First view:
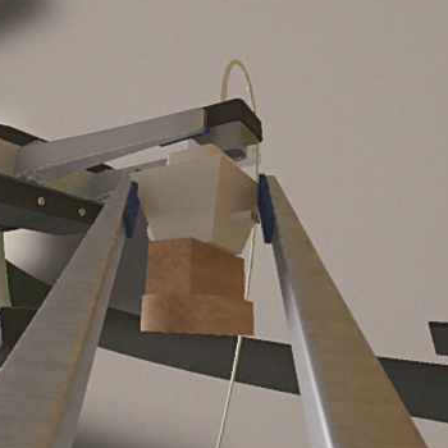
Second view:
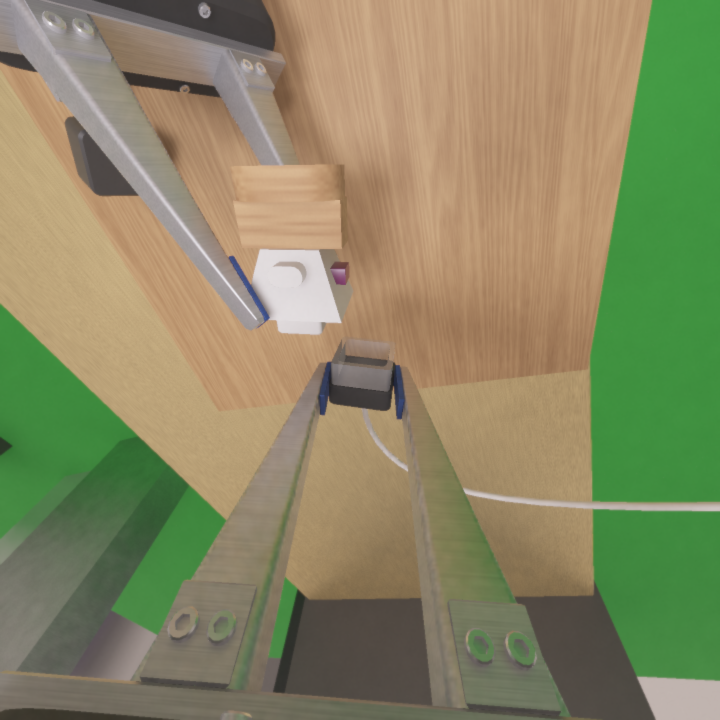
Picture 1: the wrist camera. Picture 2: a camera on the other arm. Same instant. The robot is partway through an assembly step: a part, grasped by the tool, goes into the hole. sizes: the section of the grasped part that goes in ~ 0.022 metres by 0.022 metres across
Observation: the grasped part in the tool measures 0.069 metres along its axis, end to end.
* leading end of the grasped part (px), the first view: (201,157)
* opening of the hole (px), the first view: (225,160)
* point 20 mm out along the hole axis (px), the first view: (226,199)
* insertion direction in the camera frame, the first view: [0.01, -0.94, 0.35]
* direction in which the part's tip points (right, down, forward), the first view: [0.04, -0.92, 0.38]
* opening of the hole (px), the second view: (365,351)
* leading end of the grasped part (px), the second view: (305,324)
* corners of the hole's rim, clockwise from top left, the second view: (346,338), (390,343), (386,367), (336,361)
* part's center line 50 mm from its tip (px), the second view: (294,217)
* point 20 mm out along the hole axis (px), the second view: (367,315)
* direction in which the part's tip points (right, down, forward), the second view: [0.01, 0.85, 0.52]
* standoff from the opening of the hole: 10 mm
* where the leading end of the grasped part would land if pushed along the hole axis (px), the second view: (306,342)
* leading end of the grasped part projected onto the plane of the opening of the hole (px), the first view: (201,135)
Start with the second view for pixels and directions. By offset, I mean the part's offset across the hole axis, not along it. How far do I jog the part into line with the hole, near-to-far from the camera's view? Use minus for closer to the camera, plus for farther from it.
-10 mm
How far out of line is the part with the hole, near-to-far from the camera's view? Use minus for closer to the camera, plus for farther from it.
+10 mm
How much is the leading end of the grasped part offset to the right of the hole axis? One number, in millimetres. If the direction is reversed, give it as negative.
-30
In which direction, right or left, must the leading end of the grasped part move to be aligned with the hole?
right
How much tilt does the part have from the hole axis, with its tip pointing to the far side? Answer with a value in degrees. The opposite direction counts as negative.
0
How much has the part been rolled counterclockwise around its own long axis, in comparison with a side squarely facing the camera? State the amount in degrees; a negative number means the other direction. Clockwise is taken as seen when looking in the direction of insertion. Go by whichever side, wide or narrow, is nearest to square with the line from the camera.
-17
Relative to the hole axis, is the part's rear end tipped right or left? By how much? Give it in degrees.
left, 3°
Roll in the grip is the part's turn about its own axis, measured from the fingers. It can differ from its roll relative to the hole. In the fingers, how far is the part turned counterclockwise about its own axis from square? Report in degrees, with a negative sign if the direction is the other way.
30
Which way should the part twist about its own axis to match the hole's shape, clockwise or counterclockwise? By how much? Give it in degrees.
clockwise, 3°
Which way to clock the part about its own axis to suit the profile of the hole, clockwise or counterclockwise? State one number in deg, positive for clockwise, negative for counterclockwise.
3
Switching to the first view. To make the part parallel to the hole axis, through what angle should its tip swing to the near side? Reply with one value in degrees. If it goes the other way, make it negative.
2
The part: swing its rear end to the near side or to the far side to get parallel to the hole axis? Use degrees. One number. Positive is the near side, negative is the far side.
-2
